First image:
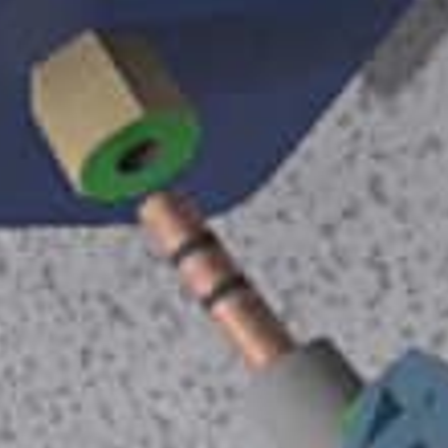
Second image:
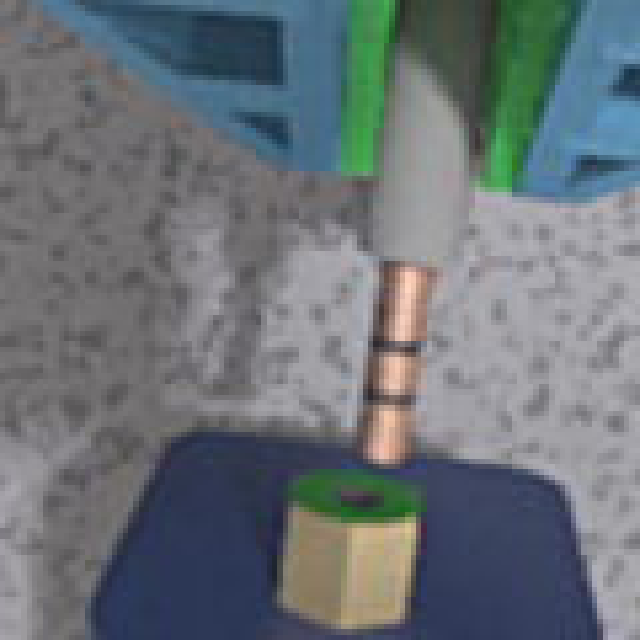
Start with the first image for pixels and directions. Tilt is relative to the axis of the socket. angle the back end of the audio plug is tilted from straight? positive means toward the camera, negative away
-3.4°
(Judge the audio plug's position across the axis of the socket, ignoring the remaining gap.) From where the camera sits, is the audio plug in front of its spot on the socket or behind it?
behind
